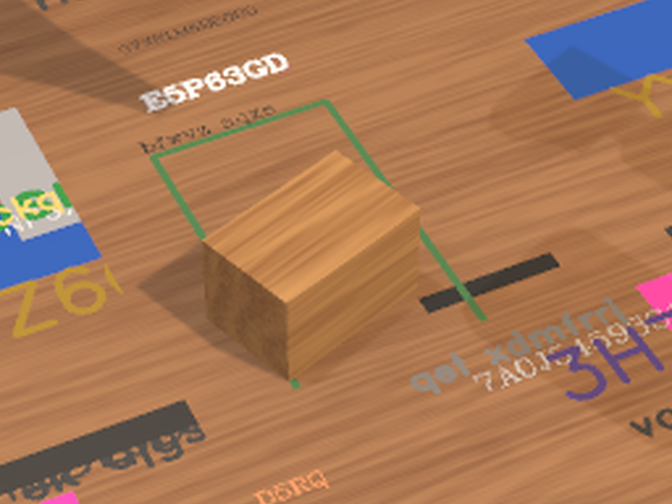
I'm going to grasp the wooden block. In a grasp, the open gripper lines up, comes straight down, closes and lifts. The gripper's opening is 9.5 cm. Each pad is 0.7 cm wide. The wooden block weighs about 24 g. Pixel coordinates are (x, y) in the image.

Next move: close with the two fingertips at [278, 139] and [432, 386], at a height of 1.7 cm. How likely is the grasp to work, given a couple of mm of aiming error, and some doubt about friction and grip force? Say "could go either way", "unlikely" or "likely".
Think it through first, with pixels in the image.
Way in: clear.
The fingers overlap it by 1.2 cm from their tips.
Width at the pads: 3.2 cm
Once gripped, the pads press on it about 15° from head-on.
Weight: about 24 g
Center of mass: [312, 264], 1.0 cm horizontally from the middle of where it's gripped
The pads can hold that.
Answer: likely
